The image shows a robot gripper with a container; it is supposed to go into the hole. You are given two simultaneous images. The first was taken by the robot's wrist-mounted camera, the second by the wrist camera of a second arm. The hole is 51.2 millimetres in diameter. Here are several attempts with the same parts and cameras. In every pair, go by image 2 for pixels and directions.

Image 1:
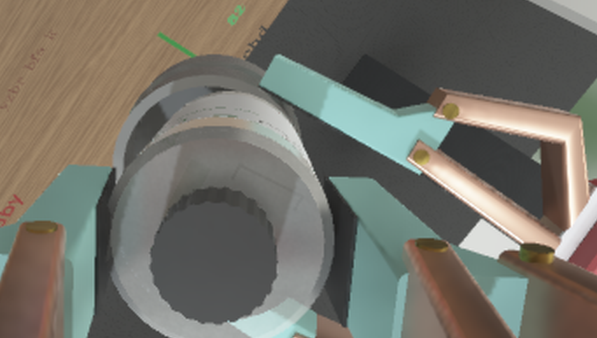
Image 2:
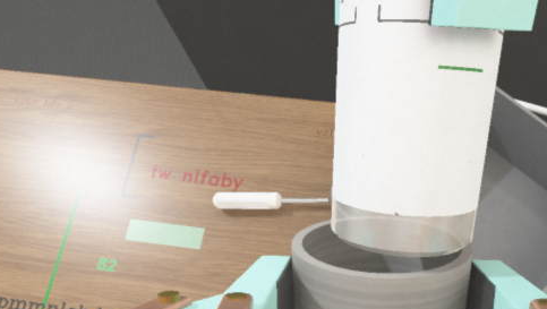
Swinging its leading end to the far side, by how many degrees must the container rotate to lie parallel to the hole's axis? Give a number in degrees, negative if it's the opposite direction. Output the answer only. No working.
2
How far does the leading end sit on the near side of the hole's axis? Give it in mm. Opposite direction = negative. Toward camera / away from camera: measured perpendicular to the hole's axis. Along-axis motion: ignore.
3.7
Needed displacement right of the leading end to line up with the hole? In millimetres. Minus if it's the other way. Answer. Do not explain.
-5.9
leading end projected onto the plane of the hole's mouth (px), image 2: (399, 246)

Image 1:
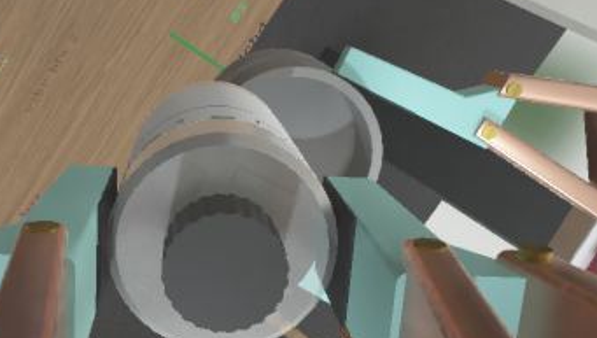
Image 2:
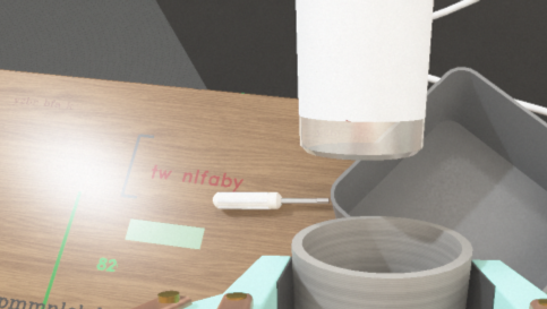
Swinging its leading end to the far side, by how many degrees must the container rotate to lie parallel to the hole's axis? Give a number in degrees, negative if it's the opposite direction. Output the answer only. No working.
0
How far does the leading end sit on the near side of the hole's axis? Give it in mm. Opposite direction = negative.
-27.5
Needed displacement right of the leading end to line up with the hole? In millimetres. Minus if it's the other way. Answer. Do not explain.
7.9
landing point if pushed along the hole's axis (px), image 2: (359, 216)

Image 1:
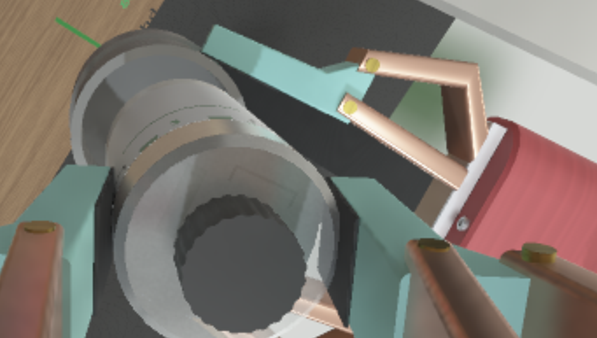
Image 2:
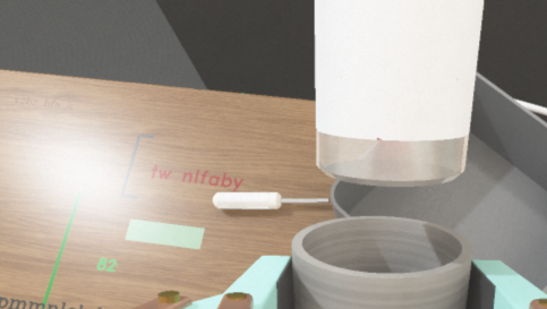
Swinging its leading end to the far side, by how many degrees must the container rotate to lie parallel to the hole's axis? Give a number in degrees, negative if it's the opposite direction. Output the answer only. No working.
0
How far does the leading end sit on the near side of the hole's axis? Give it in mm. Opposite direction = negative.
3.2
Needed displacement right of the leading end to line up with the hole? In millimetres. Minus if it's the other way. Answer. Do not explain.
-1.6
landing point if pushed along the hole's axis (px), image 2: (386, 245)
